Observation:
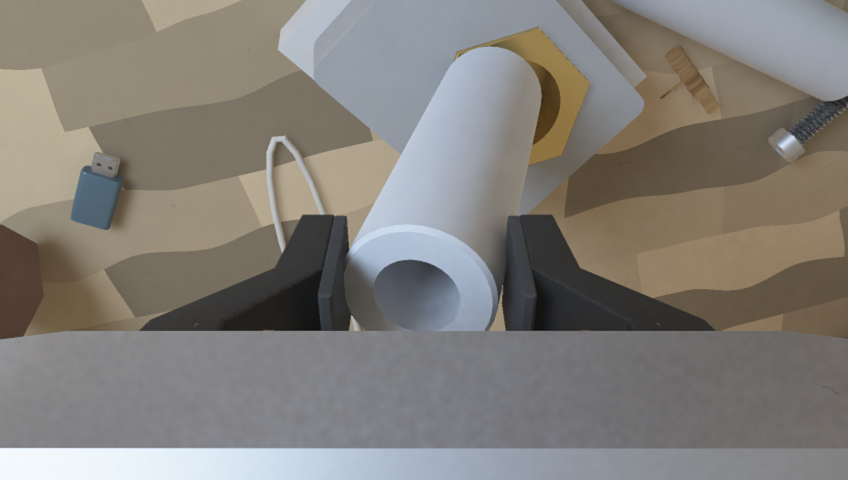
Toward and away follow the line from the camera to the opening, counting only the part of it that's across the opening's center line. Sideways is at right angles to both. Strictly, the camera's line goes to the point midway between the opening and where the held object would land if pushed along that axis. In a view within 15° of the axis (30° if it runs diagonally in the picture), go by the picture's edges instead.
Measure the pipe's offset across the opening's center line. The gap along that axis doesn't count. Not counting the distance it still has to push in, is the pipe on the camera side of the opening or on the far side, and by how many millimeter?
On the camera side, 8.5 mm.

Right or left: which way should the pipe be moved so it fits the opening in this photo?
right

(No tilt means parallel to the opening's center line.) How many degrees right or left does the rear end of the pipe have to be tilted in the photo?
17° right.

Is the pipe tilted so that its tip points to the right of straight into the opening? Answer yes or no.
yes
